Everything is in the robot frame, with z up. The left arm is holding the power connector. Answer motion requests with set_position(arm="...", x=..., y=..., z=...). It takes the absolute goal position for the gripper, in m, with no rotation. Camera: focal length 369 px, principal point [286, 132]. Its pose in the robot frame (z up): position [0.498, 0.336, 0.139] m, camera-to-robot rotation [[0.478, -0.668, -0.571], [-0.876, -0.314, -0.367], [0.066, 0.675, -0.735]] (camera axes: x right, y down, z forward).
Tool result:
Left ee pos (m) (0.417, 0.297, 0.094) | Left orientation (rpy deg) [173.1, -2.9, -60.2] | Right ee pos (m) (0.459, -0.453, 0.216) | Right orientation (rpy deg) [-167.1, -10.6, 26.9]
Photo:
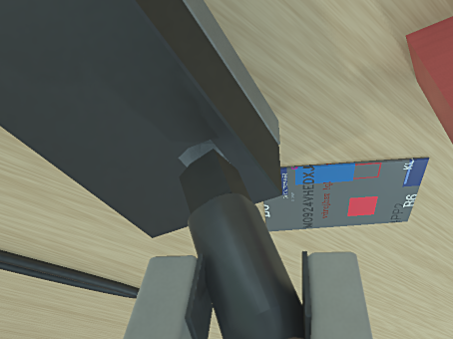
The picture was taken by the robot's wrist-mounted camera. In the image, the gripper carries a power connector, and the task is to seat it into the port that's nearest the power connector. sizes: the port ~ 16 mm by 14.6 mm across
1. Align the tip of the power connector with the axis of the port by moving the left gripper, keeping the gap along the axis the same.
set_position(arm="left", x=0.408, y=0.296, z=0.094)
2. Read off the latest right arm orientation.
[-167.1, -10.6, 26.9]
